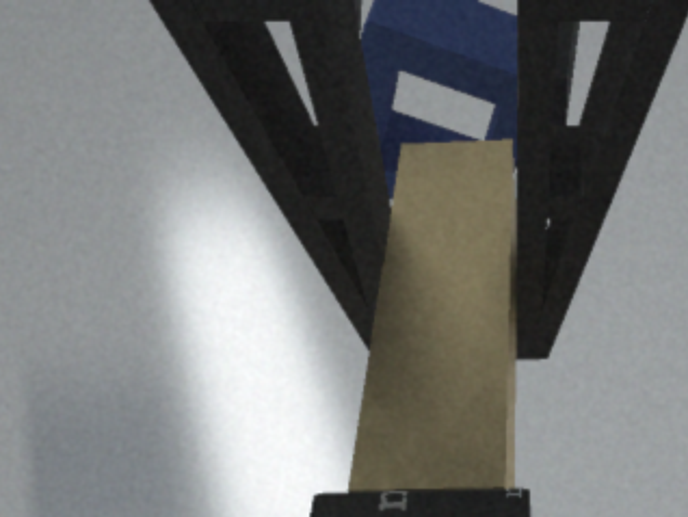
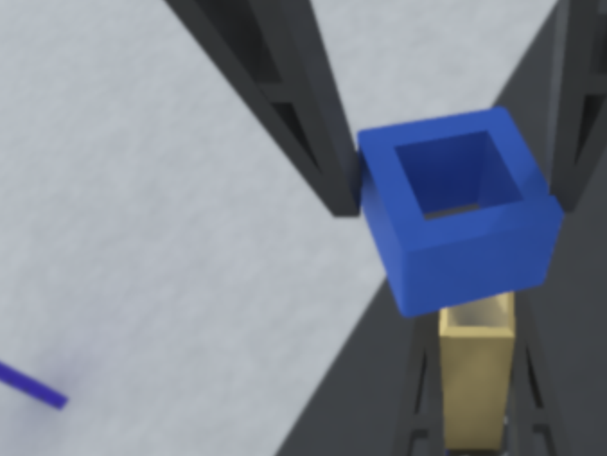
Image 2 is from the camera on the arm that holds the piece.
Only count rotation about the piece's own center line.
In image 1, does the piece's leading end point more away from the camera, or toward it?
Toward

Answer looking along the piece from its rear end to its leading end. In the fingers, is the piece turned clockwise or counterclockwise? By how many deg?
20° counterclockwise
